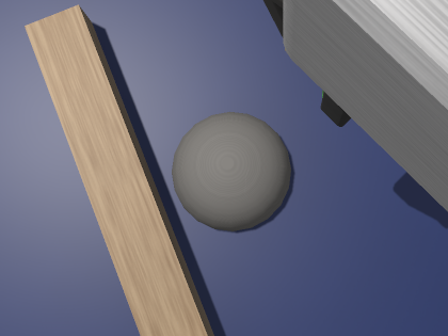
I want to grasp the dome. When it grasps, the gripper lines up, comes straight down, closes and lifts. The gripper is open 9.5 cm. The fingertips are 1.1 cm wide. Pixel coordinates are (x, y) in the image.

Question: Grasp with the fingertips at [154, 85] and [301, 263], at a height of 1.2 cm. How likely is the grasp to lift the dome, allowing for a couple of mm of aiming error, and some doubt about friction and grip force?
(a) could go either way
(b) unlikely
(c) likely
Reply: a
